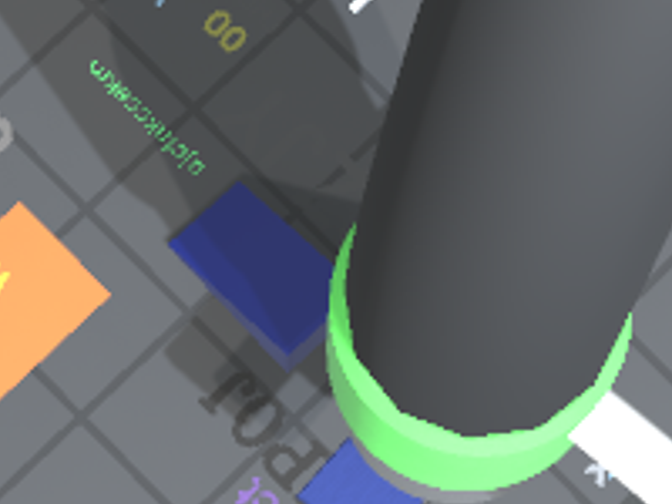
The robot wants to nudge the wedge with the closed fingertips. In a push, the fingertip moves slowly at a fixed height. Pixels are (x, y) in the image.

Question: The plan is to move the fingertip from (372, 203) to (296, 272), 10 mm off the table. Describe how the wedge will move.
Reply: It slides along with almost no turn.
